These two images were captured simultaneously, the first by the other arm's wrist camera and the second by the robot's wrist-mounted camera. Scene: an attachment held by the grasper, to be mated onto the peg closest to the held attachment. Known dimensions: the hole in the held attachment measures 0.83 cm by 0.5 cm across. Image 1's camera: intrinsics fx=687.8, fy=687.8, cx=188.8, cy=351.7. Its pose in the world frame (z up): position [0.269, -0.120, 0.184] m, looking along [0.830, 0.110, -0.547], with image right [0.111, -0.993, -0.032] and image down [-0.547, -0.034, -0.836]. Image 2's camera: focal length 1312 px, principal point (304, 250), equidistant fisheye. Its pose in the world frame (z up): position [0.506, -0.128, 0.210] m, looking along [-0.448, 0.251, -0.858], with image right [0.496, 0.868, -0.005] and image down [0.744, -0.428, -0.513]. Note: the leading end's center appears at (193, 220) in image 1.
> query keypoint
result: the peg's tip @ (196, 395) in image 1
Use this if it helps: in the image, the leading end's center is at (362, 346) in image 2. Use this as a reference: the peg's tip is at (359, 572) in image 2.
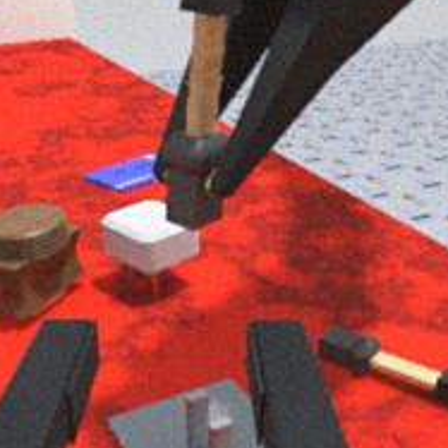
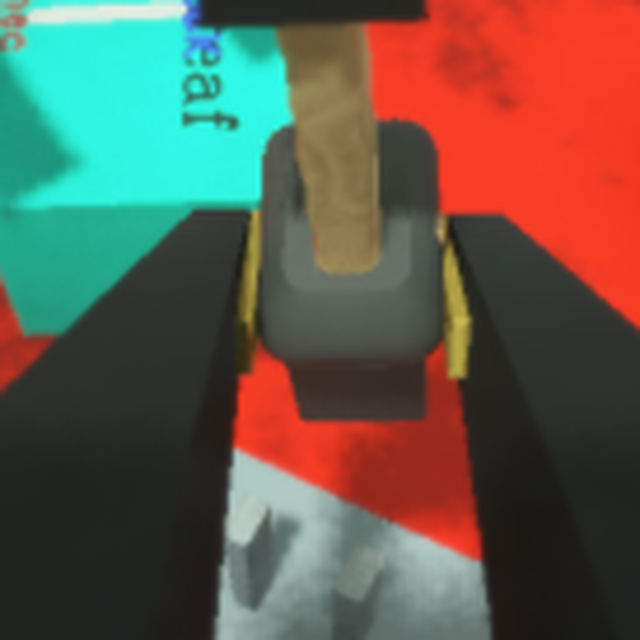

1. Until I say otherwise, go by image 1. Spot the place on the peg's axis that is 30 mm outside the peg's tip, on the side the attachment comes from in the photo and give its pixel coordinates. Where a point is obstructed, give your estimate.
(194, 322)
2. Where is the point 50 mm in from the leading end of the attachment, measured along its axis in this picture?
(208, 39)
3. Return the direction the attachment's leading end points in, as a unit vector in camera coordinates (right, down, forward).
[-0.07, 0.84, 0.54]
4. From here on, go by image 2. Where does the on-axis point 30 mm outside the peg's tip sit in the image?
(368, 497)
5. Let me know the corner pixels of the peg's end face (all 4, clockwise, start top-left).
(357, 542), (386, 555), (361, 603), (333, 589)
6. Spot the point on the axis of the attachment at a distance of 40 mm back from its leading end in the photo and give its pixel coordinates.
(334, 103)
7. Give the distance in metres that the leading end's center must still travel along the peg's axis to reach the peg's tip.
0.067 m
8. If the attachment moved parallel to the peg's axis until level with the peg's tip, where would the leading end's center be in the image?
(345, 564)
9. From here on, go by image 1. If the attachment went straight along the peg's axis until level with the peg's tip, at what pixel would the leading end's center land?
(199, 398)
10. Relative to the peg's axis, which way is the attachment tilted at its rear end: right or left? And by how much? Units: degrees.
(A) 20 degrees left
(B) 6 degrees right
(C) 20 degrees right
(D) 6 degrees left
B
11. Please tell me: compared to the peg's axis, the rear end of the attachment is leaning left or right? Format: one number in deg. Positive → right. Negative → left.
6
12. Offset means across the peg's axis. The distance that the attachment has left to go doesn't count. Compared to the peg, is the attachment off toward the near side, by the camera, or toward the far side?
Toward the near side, 2 mm.
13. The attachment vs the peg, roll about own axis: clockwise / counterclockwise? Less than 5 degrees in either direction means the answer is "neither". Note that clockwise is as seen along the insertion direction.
counterclockwise
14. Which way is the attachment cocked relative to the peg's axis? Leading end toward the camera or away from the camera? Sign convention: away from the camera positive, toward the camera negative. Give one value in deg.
-1
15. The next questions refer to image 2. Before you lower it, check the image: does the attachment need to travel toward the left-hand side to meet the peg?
No
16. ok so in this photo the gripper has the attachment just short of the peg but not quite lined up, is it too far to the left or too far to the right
too far to the left
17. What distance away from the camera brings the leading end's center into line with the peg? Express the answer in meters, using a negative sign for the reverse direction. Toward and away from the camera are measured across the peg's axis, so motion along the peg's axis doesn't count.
-0.001
